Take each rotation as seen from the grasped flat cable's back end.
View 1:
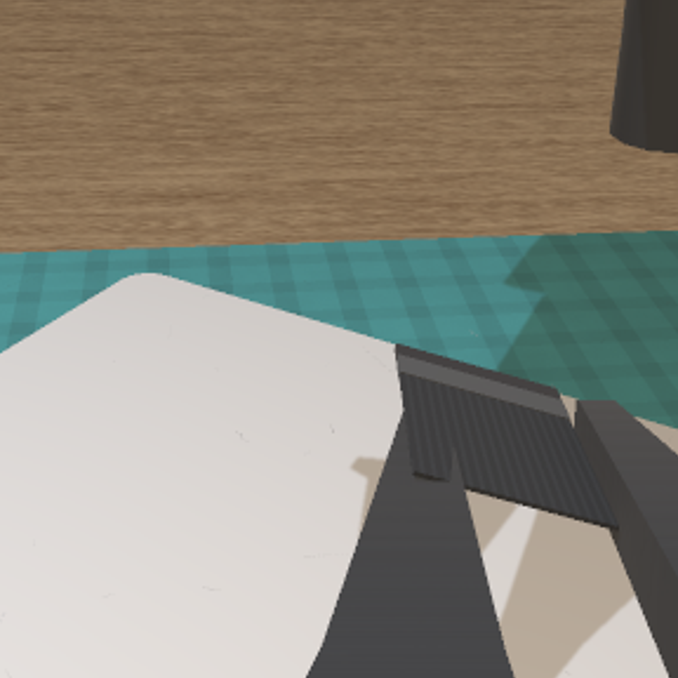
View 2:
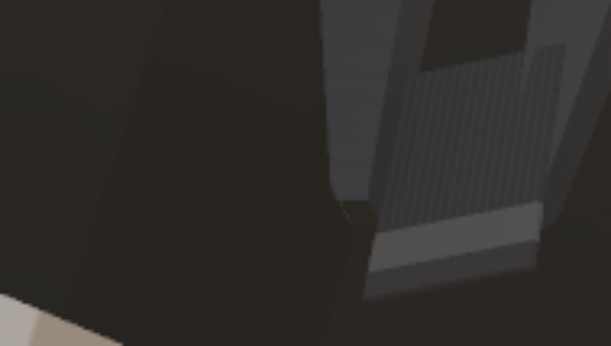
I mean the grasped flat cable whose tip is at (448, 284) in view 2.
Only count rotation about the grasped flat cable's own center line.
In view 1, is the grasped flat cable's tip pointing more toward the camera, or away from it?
away
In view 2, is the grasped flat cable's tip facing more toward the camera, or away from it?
toward
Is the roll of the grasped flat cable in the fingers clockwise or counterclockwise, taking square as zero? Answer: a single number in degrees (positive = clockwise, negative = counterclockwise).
+16.7
